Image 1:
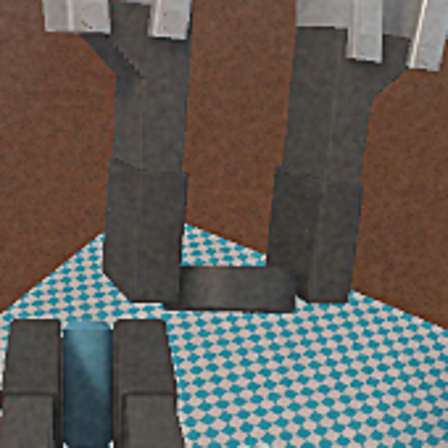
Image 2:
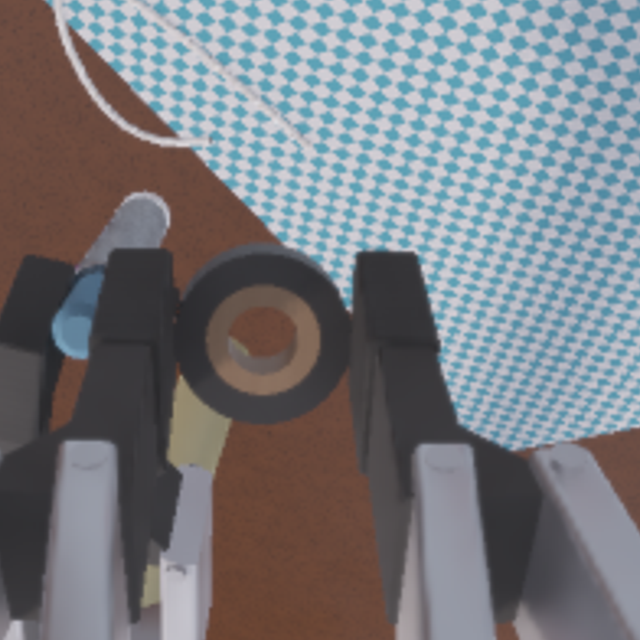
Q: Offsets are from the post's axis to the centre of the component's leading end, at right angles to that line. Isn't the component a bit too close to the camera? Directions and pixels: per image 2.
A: Yes

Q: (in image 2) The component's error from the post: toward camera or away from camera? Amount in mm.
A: Toward camera, 10 mm.

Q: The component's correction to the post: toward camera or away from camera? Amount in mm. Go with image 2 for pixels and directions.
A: Away from camera, 10 mm.

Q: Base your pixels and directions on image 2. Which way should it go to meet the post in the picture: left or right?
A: Left

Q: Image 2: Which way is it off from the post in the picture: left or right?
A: Right

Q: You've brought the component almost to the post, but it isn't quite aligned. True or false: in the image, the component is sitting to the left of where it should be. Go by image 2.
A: False
